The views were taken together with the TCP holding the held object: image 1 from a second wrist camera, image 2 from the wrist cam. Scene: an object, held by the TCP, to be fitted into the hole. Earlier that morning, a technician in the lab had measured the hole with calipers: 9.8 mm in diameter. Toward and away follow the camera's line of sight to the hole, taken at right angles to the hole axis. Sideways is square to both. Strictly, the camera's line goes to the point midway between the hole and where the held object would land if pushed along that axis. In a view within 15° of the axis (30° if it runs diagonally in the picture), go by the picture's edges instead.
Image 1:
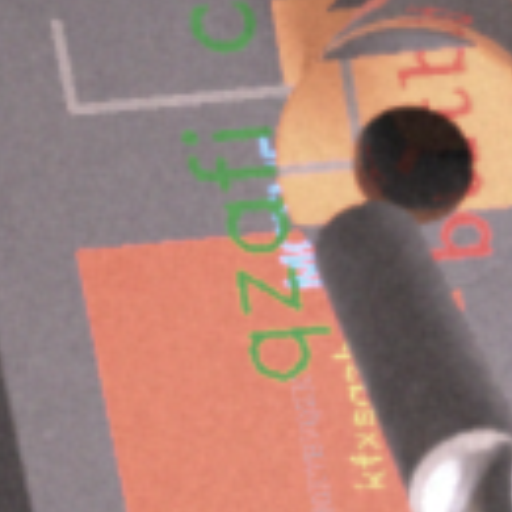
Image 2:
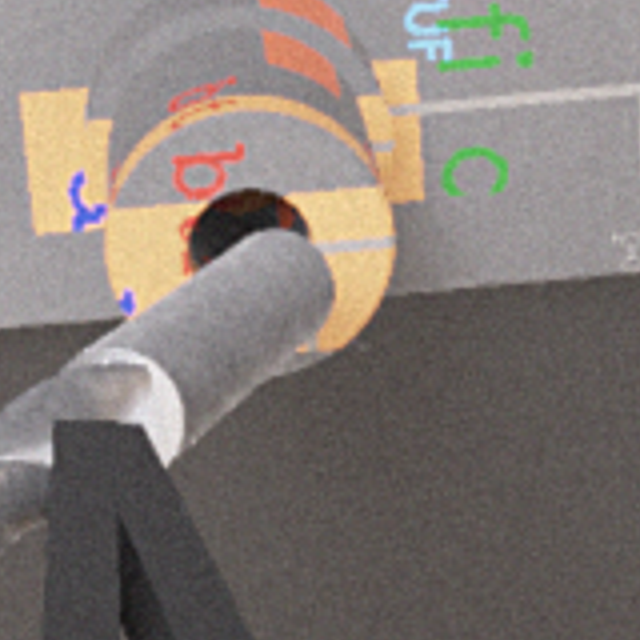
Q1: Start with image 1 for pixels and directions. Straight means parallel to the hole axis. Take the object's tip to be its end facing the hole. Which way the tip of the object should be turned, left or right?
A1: It should be turned to the right.
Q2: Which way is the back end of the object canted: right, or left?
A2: It's canted right.
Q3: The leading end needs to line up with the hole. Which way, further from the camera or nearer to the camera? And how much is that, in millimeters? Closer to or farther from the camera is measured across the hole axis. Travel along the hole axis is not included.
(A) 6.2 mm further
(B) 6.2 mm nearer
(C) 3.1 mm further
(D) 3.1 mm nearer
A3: D
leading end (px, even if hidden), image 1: (367, 248)
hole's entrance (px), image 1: (413, 164)
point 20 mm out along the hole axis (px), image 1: (374, 234)
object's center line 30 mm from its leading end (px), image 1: (453, 439)
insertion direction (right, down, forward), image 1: [0.00, -0.34, 0.94]
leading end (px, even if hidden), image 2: (282, 285)
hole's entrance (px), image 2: (249, 248)
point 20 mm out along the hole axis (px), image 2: (263, 353)
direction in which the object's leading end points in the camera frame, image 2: [0.32, -0.17, 0.93]
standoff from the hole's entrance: 14.2 mm
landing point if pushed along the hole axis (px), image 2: (271, 215)
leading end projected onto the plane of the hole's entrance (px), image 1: (395, 197)
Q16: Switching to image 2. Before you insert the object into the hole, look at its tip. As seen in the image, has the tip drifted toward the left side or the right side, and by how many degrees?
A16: The right side, 17 degrees
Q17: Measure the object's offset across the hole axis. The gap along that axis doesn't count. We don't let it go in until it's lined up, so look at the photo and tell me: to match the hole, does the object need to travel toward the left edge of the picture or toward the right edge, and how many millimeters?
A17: Toward the left edge, 1.9 mm
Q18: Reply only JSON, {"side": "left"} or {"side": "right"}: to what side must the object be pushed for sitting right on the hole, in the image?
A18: {"side": "left"}
